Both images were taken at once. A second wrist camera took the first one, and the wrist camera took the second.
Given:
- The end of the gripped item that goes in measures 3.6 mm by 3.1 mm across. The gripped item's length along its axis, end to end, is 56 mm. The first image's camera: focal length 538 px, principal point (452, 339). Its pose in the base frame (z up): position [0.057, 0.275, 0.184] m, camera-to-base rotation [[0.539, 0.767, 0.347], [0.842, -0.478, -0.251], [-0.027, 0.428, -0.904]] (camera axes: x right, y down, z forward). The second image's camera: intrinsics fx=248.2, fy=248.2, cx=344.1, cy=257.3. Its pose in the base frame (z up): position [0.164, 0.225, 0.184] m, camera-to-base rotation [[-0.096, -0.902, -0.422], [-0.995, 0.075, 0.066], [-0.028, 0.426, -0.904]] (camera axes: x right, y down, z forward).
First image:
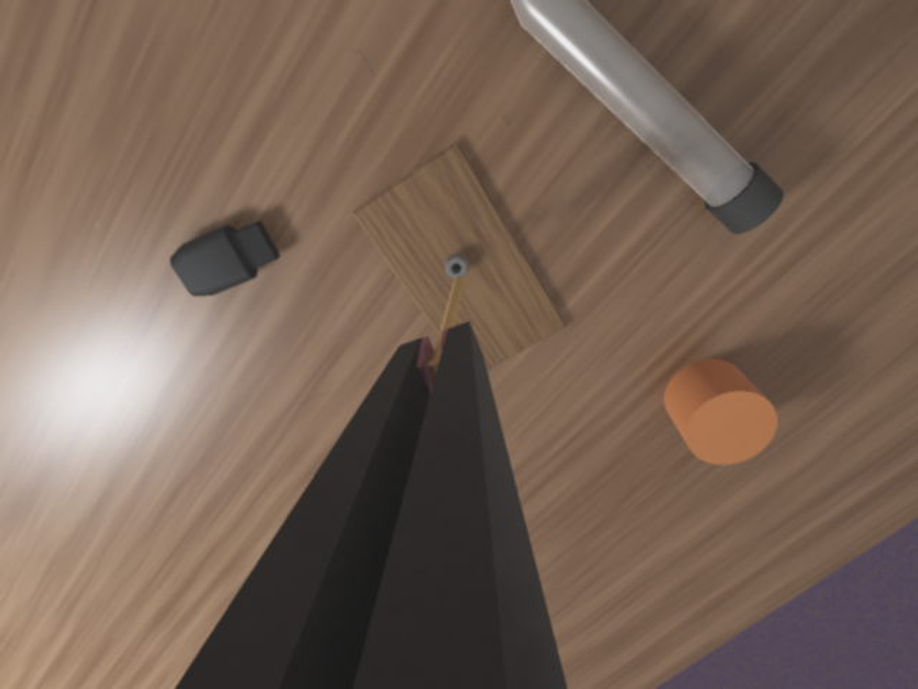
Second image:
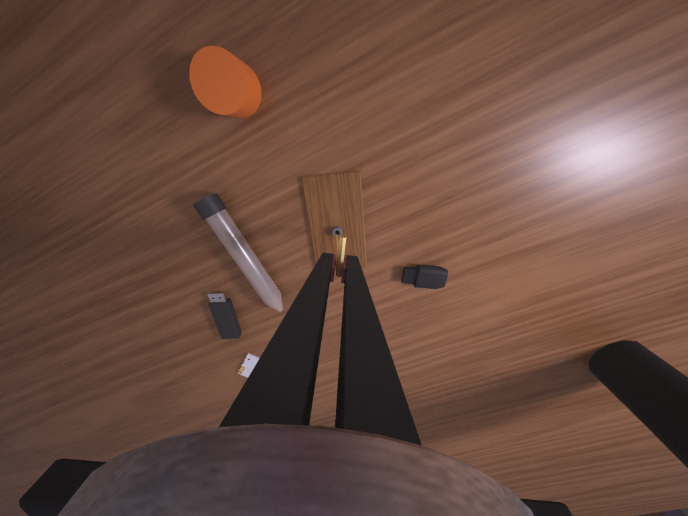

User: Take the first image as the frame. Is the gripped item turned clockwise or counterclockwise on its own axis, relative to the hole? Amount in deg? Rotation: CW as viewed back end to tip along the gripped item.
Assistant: Hard to tell from this view: somewhere between 40° clockwise and 6° clockwise. A closer look or another angle would help.
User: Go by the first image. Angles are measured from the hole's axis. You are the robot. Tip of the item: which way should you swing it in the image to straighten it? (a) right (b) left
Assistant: b
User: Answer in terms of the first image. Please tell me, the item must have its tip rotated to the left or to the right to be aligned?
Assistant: To the left.
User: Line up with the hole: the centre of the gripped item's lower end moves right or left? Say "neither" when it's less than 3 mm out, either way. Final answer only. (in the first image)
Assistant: neither
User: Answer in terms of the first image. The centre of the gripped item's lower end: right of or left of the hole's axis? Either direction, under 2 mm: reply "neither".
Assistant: neither
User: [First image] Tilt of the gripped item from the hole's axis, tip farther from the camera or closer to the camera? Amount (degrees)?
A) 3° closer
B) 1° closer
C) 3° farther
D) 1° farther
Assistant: A
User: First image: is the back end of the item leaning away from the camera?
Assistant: yes
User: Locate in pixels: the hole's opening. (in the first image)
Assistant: (456, 268)
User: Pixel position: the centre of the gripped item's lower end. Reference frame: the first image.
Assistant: (459, 280)
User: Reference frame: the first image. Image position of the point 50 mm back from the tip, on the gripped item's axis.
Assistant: (439, 358)
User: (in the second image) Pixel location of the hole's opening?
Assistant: (337, 232)
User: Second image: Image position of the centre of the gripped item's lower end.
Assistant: (335, 236)
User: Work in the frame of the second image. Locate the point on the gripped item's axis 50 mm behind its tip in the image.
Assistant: (338, 267)
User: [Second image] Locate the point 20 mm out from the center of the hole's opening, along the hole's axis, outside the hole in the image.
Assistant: (335, 242)
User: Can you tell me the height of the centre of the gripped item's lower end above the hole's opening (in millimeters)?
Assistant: 10.1 mm
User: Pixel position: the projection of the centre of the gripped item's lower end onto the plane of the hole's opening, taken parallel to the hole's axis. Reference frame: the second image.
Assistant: (336, 231)
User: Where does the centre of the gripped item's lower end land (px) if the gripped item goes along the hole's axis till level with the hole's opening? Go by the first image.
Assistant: (459, 270)
